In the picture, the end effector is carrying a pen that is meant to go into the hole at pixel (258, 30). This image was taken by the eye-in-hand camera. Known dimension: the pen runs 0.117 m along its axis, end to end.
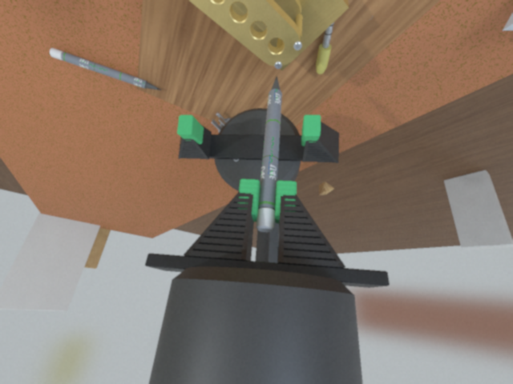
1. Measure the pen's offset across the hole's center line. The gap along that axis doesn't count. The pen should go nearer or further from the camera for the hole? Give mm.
Nearer, 24.5 mm.

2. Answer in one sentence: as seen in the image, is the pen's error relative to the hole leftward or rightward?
Its error is rightward.

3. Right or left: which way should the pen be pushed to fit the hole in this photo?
It should be pushed to the left.
